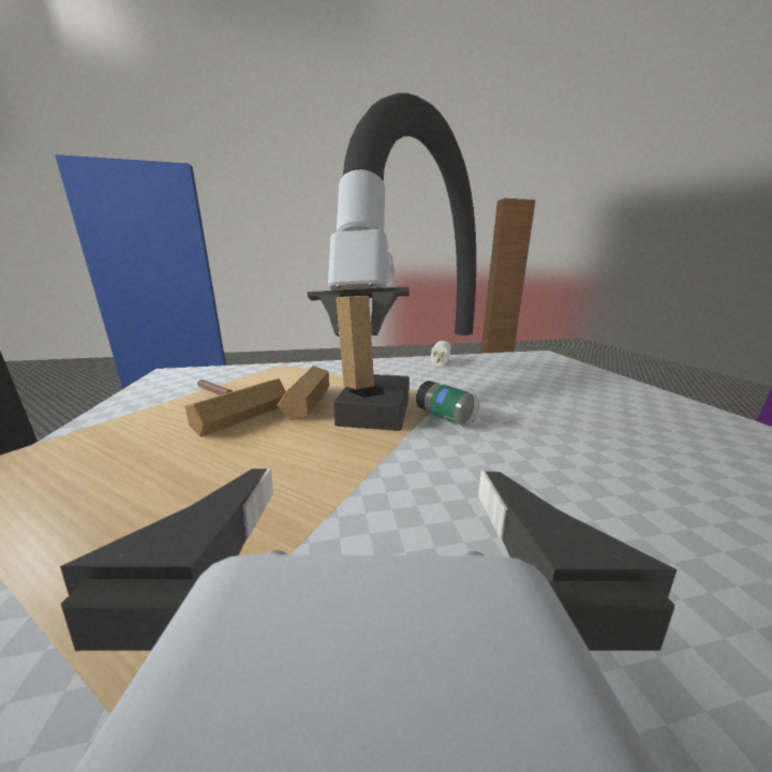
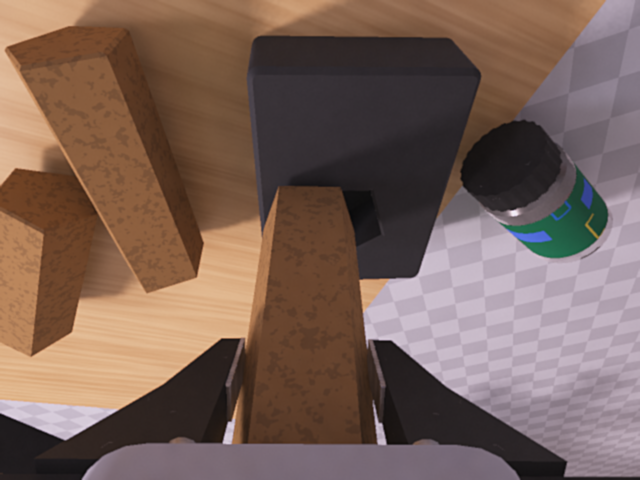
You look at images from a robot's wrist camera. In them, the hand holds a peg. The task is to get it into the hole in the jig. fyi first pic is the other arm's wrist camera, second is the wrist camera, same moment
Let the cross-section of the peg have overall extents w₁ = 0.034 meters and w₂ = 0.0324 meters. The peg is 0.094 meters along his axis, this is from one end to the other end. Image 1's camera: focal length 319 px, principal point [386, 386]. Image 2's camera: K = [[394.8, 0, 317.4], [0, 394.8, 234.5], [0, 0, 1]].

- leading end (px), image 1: [360, 385]
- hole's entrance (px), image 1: [368, 390]
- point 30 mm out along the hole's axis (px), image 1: [367, 363]
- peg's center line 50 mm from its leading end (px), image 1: [356, 339]
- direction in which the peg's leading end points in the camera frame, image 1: [0.05, 0.96, 0.29]
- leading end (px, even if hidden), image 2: [309, 217]
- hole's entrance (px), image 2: [335, 225]
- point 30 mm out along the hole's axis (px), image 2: [344, 286]
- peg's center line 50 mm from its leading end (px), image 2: [307, 333]
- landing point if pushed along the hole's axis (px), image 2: [308, 212]
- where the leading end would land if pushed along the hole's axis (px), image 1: [360, 387]
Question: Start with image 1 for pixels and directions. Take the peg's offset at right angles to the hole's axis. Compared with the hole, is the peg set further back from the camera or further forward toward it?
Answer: Further back
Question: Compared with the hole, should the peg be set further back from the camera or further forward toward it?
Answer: Further forward
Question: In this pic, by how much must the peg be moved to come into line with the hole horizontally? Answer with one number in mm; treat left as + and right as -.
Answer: -8.7 mm
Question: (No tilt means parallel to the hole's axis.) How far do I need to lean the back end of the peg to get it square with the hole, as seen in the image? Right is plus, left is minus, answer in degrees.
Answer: 3°
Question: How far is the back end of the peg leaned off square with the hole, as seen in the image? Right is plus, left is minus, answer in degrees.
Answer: -3°
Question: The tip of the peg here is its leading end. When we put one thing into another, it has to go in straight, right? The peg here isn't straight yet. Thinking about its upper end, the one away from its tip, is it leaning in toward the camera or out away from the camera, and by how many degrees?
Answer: Out away from the camera, 3 degrees.
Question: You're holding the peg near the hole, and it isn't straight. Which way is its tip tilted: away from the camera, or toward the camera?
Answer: toward
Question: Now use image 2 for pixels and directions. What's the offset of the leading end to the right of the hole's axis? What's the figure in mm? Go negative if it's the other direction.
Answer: -9.6
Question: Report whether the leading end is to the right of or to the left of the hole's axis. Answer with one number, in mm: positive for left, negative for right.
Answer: 9.6
